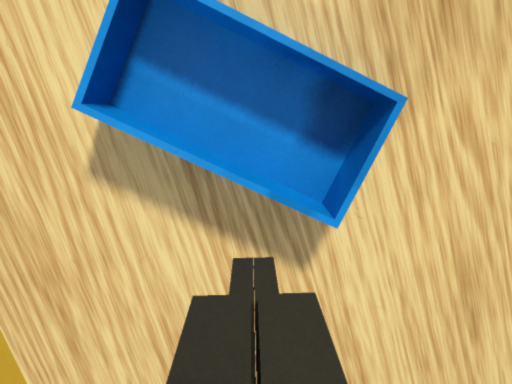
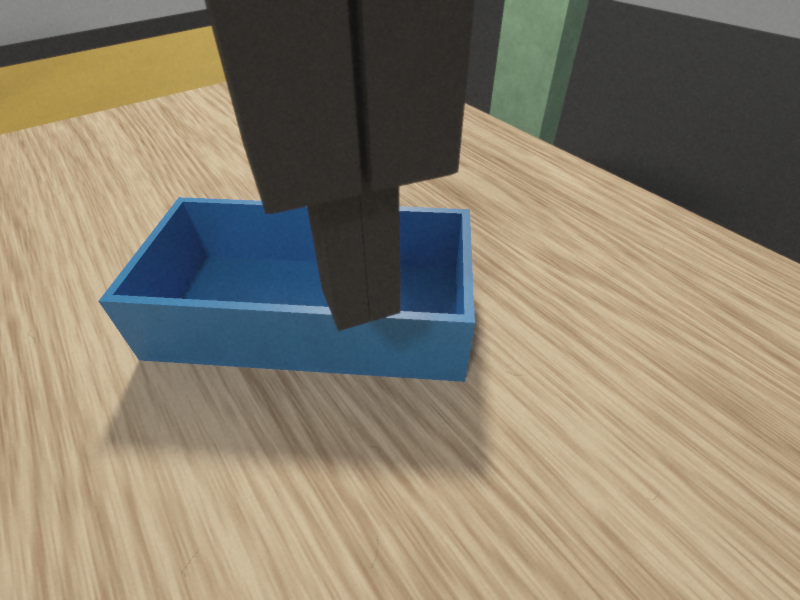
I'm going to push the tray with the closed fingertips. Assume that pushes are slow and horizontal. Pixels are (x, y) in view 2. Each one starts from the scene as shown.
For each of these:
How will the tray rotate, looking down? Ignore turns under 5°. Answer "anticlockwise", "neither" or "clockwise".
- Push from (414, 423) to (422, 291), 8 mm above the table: anticlockwise
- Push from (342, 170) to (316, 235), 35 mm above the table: neither
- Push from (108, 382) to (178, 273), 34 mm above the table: clockwise
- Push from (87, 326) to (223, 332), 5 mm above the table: anticlockwise
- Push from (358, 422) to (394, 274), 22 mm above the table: anticlockwise
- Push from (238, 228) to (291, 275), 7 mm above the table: anticlockwise
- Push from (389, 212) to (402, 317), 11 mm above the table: clockwise
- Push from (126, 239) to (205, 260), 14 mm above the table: neither
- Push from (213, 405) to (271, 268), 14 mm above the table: clockwise
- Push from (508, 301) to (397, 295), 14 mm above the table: neither
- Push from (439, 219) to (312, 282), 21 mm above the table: clockwise
